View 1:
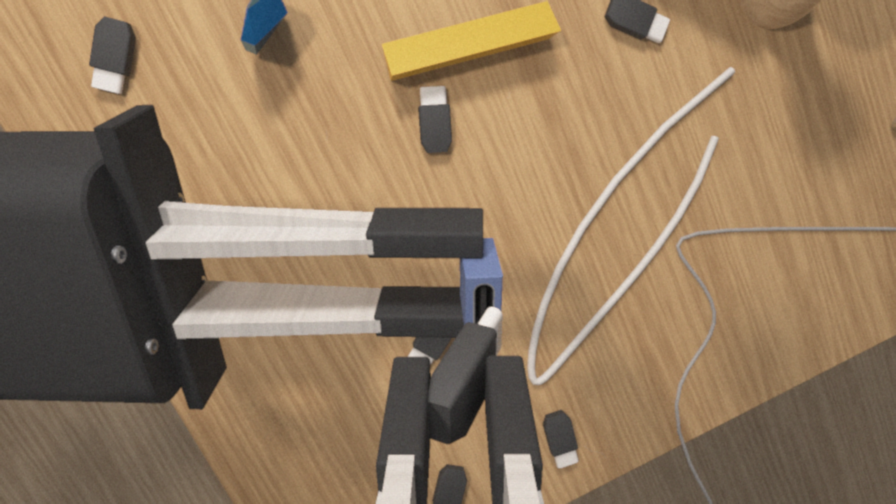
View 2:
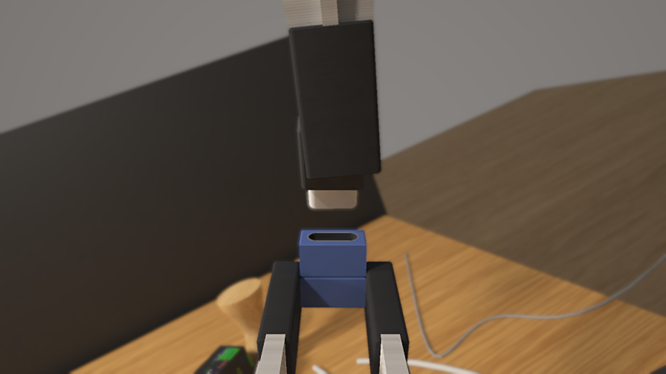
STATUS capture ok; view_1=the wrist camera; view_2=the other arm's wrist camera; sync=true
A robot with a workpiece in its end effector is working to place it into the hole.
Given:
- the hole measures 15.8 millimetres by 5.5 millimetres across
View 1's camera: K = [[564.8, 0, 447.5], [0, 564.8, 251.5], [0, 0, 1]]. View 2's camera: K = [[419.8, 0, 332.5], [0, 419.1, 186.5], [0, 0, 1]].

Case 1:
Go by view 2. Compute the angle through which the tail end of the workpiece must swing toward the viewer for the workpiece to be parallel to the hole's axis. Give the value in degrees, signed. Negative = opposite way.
-27
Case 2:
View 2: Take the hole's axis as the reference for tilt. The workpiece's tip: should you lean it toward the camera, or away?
toward
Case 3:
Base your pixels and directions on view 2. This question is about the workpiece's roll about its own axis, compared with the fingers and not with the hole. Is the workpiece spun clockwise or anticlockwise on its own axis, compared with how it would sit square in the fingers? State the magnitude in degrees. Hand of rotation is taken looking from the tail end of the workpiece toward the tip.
0 degrees
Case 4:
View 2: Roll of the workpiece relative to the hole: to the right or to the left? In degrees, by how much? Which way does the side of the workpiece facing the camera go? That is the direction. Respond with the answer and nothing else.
0 degrees
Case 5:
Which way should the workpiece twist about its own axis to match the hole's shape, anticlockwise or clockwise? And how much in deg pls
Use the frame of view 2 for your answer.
0 degrees
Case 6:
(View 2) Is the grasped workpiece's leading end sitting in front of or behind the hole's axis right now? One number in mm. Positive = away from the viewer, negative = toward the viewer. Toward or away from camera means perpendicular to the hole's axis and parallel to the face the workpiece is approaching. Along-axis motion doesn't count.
+1.7
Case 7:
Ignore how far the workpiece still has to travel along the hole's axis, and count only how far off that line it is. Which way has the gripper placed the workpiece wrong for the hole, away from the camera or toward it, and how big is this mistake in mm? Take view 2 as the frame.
Away from the camera, 1.7 mm.
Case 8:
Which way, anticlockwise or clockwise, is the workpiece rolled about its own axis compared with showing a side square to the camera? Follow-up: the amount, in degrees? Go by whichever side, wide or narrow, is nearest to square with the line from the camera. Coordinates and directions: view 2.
0 degrees
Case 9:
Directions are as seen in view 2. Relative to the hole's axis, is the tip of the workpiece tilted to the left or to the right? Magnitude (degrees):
0 degrees
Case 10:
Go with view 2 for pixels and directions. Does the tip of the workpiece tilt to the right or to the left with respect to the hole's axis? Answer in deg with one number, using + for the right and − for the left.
0
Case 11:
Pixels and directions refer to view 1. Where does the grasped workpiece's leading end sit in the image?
(494, 329)
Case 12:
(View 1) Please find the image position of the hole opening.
(483, 306)
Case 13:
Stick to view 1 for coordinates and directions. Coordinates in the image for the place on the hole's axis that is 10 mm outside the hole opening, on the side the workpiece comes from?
(487, 327)
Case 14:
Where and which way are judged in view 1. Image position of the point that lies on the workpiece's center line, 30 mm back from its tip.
(452, 401)
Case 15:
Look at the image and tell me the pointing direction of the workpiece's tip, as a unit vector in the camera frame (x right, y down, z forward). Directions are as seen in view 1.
[0.40, -0.46, 0.79]
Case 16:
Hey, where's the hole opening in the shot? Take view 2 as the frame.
(333, 236)
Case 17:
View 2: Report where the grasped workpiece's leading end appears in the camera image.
(332, 203)
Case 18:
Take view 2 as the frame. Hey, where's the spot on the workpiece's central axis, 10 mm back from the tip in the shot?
(332, 181)
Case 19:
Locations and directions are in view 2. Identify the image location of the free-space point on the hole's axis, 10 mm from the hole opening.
(333, 208)
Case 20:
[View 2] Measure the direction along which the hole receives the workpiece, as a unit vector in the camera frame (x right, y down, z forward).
[0.00, 0.95, 0.33]
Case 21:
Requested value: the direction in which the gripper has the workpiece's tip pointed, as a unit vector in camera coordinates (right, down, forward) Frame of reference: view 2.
[0.01, 0.70, 0.71]
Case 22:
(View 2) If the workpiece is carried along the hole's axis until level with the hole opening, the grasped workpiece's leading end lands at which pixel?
(332, 234)
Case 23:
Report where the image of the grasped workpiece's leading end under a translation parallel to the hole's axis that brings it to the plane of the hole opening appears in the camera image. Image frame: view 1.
(489, 306)
